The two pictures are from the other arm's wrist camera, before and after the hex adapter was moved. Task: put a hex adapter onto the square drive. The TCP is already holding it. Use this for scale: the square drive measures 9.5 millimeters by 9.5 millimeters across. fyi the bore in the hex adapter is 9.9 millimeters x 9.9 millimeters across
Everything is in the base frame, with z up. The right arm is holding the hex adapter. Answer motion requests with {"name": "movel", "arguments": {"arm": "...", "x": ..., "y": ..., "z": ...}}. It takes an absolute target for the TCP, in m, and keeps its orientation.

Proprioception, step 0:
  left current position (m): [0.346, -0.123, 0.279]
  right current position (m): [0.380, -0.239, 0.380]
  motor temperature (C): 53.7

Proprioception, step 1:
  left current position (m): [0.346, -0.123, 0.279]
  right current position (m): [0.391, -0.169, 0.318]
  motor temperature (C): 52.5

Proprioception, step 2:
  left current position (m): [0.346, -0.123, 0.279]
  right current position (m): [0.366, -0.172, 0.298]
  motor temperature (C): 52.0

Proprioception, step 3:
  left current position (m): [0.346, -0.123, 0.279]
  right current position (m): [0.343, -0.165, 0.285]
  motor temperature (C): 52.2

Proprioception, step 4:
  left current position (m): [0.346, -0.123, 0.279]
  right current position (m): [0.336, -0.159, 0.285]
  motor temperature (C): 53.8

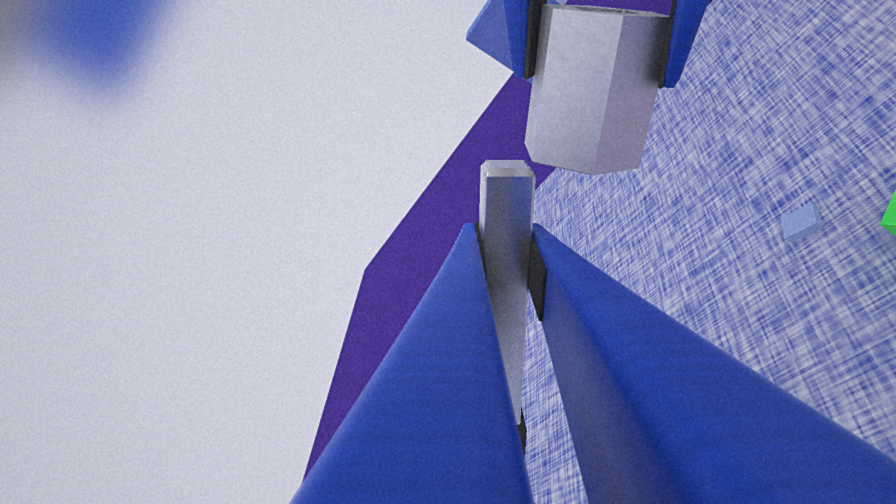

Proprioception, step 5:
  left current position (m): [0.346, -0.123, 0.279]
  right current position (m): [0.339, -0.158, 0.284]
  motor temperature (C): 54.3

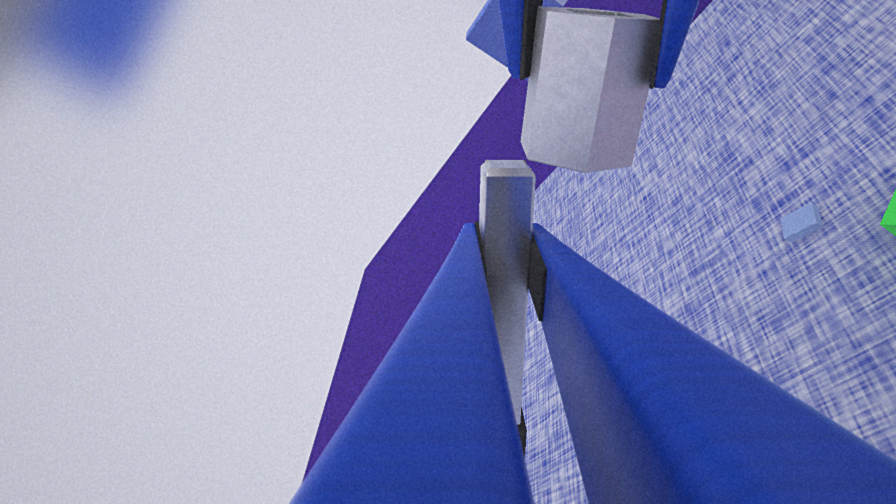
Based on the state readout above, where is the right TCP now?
[0.339, -0.158, 0.284]
